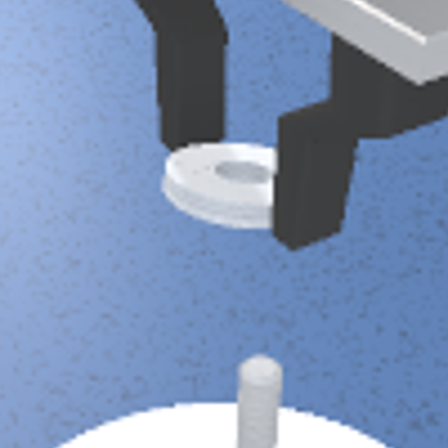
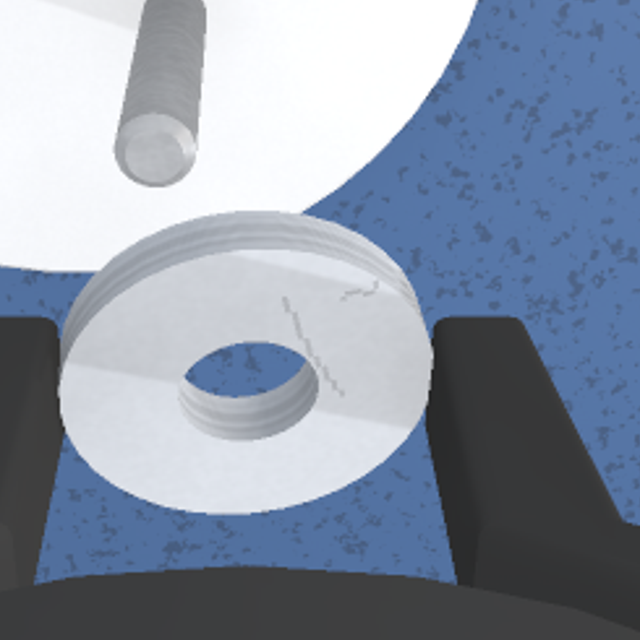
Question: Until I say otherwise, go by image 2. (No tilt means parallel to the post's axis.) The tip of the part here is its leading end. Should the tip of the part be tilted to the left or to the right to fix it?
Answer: The tip should be tilted to the right.

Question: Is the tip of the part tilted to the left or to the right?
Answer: The tip is tilted to the left.

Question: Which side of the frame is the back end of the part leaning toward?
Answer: Right

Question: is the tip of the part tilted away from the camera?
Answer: no

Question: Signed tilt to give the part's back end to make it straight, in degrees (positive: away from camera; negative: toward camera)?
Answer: -9°

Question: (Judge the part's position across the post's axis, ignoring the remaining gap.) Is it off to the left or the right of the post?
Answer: right

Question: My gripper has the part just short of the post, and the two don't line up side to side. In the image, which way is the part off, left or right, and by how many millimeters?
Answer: Right, 8.6 mm
